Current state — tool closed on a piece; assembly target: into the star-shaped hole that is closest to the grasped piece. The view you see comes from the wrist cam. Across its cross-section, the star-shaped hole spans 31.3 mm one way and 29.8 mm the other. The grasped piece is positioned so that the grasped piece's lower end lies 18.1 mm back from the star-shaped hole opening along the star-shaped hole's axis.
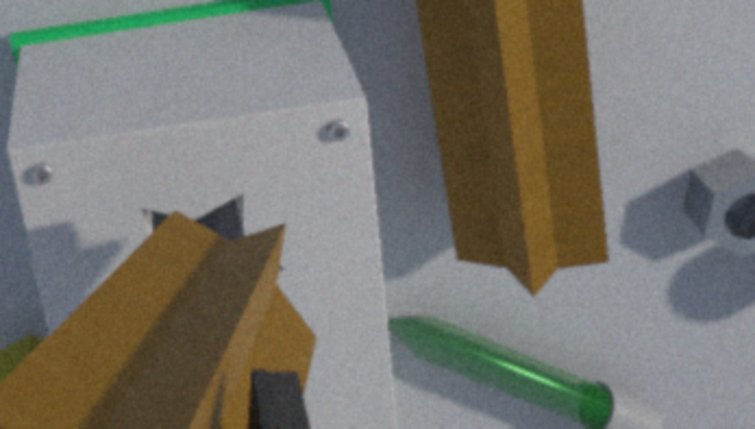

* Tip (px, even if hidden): (227, 292)
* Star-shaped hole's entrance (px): (201, 259)
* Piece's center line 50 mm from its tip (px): (168, 397)
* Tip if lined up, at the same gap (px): (210, 326)
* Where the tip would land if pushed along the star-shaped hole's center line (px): (216, 226)
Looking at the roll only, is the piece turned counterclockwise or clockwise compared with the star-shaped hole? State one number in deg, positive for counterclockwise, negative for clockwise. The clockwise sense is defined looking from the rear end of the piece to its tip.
-10
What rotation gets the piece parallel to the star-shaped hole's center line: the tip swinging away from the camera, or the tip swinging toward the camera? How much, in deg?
Toward, 27 degrees
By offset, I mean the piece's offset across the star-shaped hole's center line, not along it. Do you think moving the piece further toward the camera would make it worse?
Yes
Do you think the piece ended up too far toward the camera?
Yes
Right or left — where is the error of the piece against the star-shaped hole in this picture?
Right
